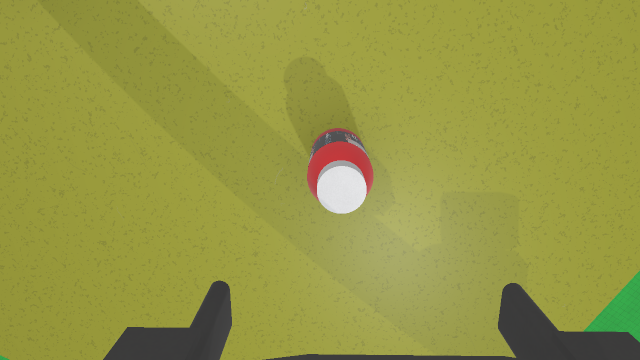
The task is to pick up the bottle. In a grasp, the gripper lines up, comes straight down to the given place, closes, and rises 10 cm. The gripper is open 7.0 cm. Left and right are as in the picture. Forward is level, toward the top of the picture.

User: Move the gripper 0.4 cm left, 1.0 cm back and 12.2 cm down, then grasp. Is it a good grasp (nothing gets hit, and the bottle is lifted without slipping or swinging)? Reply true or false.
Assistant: false

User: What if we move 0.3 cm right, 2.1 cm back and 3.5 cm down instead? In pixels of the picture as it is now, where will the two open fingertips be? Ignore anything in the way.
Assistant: (263, 302) and (461, 303)

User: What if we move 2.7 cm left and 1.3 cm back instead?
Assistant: (133, 345) and (391, 348)

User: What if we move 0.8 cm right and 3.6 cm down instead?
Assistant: (276, 246) and (480, 248)

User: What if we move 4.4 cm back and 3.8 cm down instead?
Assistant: (260, 351) and (446, 353)

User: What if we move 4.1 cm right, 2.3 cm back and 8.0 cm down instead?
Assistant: (361, 253) and (515, 254)

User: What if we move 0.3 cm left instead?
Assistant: (219, 305) and (487, 307)

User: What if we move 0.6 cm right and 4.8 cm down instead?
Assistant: (275, 233) and (465, 234)
